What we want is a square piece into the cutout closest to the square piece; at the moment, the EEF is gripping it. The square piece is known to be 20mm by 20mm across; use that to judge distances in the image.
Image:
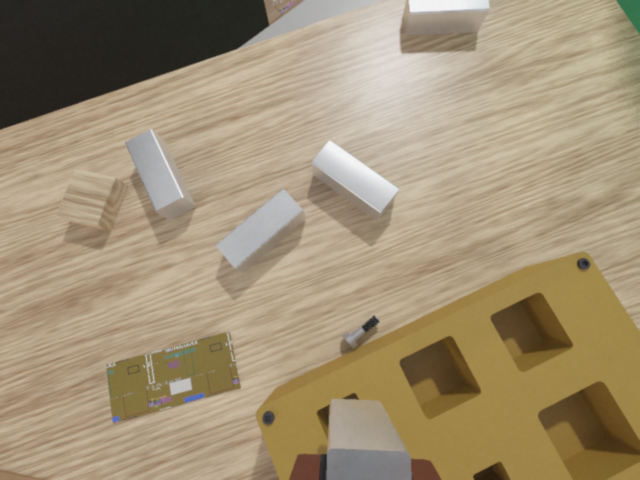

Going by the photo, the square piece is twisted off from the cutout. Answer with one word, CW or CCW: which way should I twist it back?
CCW

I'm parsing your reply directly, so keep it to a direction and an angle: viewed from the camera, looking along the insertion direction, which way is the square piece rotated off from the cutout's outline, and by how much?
clockwise 26°

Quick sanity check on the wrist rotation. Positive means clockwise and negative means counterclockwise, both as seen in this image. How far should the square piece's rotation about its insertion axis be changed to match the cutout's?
-26°

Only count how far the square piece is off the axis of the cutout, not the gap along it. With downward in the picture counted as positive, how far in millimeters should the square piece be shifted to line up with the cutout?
+5 mm

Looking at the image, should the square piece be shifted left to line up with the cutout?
Yes
